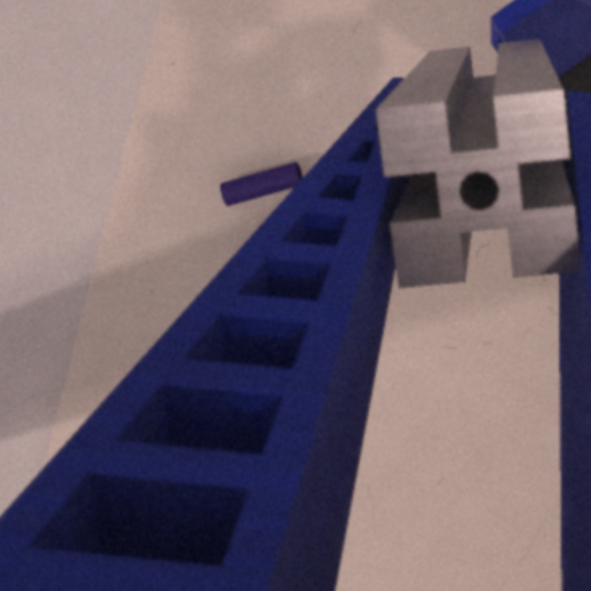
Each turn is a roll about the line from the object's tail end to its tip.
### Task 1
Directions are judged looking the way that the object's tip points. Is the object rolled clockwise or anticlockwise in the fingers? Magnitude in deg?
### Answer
11° anticlockwise

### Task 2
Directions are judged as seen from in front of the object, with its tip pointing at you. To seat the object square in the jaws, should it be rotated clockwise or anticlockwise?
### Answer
anticlockwise

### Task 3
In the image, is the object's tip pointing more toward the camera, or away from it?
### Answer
away
